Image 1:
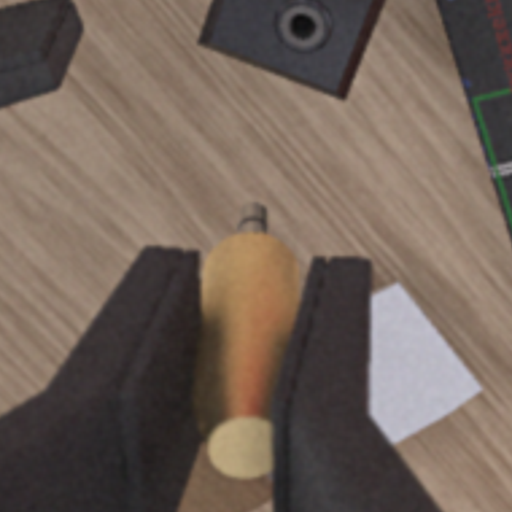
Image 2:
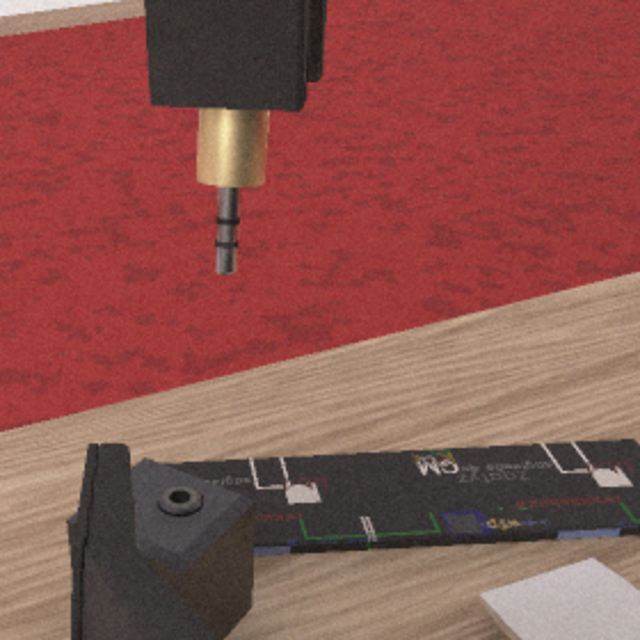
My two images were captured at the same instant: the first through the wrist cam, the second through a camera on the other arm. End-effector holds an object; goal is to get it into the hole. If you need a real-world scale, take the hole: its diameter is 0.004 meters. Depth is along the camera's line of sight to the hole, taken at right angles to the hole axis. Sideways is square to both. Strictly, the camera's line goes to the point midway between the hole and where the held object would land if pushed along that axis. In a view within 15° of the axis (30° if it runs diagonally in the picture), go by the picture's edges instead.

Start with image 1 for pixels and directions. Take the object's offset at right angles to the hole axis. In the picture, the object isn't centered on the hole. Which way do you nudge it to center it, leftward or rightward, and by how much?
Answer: Leftward, 3.4 mm
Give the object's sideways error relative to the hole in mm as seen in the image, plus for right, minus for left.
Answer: +3.4 mm
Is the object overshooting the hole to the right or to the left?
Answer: right
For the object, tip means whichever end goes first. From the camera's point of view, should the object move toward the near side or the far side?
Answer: Toward the near side.
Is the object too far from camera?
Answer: Yes
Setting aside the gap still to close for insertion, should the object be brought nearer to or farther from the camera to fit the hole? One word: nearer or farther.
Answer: nearer
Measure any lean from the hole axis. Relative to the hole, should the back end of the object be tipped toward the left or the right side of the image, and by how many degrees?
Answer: Toward the left side, 9 degrees
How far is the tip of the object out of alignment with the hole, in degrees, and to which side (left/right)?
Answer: 9 degrees, left
